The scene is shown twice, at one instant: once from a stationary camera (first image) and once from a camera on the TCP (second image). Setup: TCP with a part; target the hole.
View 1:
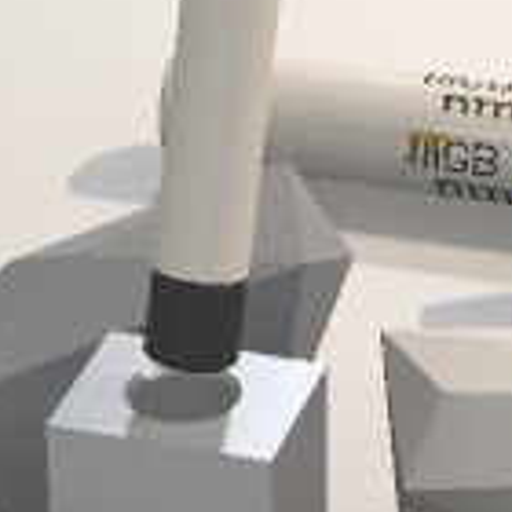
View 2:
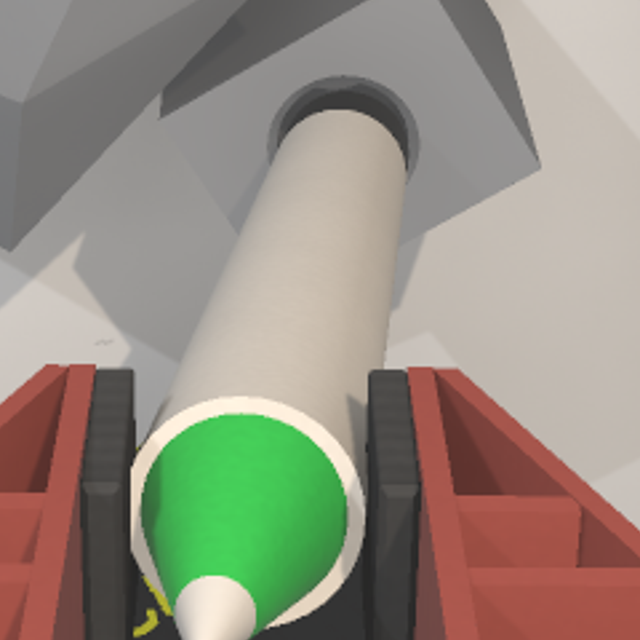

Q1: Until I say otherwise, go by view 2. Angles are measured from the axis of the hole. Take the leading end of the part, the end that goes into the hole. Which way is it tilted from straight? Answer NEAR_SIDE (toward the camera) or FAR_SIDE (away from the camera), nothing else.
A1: FAR_SIDE

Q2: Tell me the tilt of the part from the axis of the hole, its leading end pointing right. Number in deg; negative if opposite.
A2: 4

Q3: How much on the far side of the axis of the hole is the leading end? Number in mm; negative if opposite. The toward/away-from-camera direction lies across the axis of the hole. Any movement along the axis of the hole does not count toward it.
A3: -2

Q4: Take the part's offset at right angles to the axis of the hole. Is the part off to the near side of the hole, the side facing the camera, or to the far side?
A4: near

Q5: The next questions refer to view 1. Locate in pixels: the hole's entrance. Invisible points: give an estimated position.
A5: (182, 392)

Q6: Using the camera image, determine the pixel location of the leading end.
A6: (190, 359)

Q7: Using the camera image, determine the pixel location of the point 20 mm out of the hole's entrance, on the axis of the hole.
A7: (179, 279)

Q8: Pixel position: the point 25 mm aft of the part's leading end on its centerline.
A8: (207, 204)

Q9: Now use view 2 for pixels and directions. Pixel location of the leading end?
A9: (346, 152)

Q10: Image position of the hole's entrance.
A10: (343, 146)

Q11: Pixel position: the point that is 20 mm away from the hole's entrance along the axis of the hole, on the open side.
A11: (349, 219)

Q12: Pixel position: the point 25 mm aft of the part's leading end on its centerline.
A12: (334, 193)

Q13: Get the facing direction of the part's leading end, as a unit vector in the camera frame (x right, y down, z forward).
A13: [0.09, -0.19, 0.98]

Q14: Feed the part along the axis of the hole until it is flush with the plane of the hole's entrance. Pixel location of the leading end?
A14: (344, 134)

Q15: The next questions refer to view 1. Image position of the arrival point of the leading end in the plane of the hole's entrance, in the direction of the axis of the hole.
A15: (190, 388)

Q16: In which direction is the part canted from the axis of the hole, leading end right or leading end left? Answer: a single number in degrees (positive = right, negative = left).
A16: -7

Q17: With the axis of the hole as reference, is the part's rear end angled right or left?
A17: right
